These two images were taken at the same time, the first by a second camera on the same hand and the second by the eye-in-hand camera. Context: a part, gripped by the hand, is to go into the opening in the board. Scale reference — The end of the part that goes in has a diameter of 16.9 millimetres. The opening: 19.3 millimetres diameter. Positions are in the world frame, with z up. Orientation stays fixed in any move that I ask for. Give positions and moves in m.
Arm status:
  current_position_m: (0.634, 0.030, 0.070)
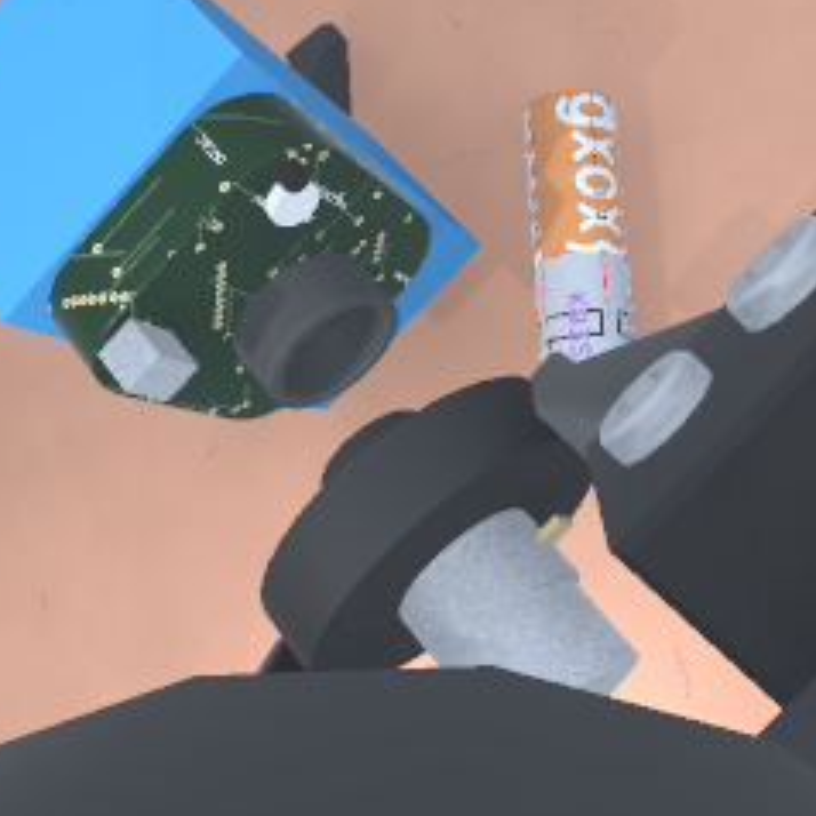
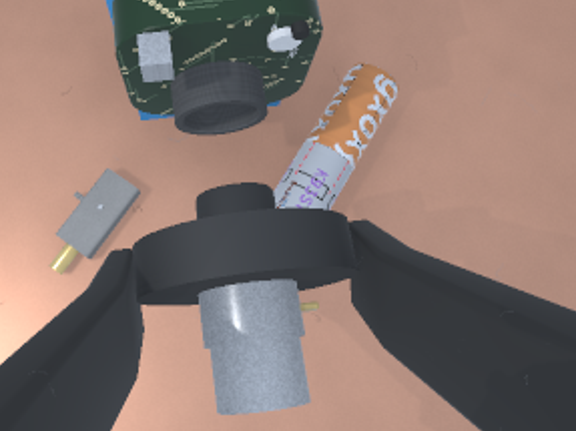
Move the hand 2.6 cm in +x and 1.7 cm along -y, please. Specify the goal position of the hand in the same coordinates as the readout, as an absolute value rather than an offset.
(0.660, 0.013, 0.070)
